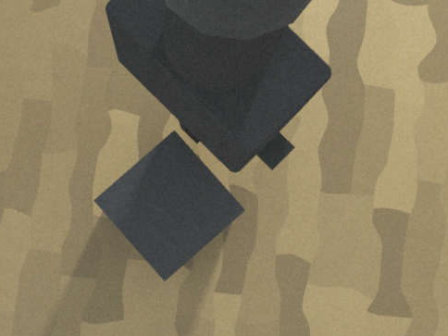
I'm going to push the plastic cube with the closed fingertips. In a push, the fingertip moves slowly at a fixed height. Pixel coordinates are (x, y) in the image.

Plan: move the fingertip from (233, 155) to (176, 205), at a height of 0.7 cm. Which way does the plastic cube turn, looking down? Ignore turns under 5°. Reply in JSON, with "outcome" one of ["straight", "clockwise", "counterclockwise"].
{"outcome": "straight"}
